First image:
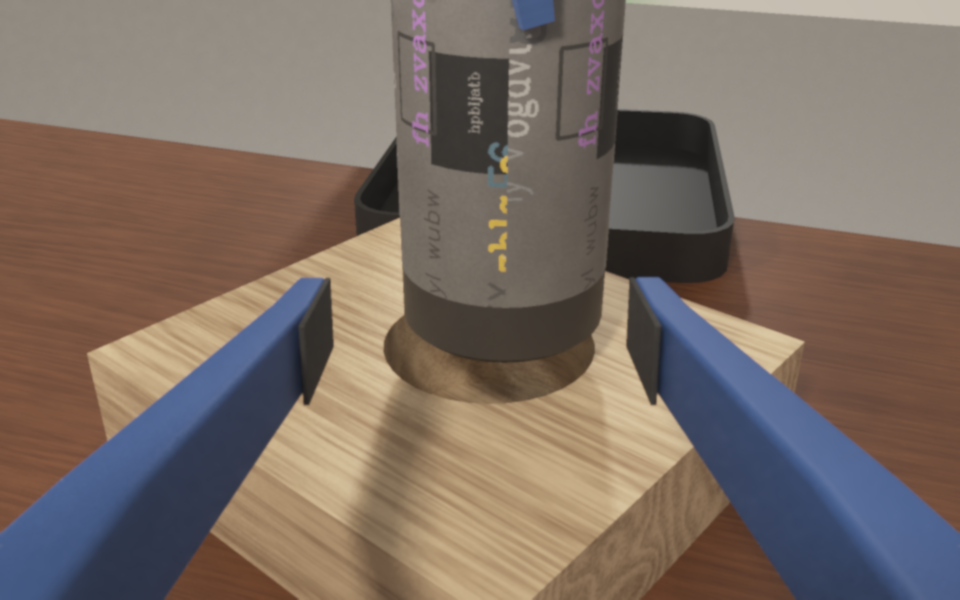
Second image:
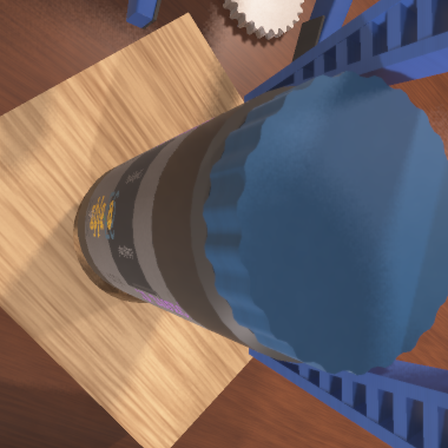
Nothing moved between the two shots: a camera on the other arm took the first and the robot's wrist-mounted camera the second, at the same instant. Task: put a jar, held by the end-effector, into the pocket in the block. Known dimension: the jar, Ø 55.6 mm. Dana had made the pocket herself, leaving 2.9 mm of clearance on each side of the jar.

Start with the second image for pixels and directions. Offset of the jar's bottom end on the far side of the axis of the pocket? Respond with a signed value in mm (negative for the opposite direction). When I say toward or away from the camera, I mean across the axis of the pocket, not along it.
-3.3
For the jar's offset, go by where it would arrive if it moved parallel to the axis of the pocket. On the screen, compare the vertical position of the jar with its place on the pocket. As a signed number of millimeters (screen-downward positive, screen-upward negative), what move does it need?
+2.7 mm
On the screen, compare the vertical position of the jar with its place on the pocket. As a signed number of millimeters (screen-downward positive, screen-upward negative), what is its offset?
-2.7 mm
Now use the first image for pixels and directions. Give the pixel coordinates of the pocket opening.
[489, 342]
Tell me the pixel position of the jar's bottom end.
[502, 313]
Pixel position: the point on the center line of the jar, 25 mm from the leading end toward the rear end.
[503, 232]
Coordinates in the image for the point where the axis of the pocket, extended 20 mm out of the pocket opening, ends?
[489, 281]
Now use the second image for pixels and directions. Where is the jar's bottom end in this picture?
[148, 227]
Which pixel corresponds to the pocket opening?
[148, 233]
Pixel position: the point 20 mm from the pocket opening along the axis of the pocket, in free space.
[163, 234]
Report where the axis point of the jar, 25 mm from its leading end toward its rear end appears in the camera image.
[168, 227]
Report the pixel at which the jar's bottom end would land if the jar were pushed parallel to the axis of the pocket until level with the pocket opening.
[140, 227]
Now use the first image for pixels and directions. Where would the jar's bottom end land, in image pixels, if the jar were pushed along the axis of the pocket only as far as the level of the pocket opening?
[502, 346]
